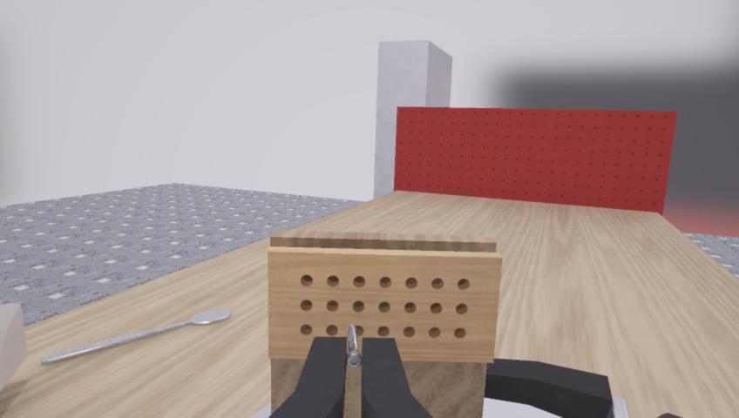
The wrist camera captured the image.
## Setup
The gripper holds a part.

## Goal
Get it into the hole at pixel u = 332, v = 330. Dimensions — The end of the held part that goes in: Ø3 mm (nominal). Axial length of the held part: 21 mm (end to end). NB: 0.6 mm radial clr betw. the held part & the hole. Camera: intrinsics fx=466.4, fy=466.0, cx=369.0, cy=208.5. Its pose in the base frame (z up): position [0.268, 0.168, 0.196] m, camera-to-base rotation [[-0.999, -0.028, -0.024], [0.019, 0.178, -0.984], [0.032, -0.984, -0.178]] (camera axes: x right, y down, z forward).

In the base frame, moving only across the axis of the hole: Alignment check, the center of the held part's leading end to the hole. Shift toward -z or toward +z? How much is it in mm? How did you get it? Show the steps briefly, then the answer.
Move to the right ≈ -6.7 mm, along [-1.00, 0.00, -0.06]
Move away from the viewer ≈ 3.4 mm, along [0.06, 0.00, -1.00]
z: -6.7 × -0.06 + 3.4 × -1.0 = -3.0 mm
=> 3.0 mm -z
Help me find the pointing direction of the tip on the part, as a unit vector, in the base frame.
[0.06, -1.00, 0.03]
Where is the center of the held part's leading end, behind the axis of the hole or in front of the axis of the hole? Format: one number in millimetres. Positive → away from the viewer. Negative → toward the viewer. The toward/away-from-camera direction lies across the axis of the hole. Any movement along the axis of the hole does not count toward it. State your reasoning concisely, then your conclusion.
Tip at (351,328), hole at (332,330)
Gap along the axis ≈ 4.8 mm
Pushed straight in, it lands at (351,322)
Its miss has a component of 9.1 px toward the viewer
Scale that way ≈ 2.65 px/mm
Offset = 9.1 / 2.65 = 3.4 mm
=> -3.4
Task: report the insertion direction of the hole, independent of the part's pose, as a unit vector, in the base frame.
[0.00, -1.00, 0.00]
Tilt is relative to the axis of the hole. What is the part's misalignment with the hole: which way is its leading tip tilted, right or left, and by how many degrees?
Left, 3 degrees
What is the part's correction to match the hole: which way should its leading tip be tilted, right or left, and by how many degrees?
Right, 3 degrees
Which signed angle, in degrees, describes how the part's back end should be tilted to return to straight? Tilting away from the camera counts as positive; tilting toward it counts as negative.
-2°
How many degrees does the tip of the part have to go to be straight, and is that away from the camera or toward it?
2°, away from the camera
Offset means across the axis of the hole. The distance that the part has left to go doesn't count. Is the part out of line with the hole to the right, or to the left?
right
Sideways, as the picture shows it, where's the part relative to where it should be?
Too far right
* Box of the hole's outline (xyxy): [326, 324, 338, 336]
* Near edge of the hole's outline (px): (332,324)
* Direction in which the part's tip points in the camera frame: [-0.07, -0.21, 0.97]
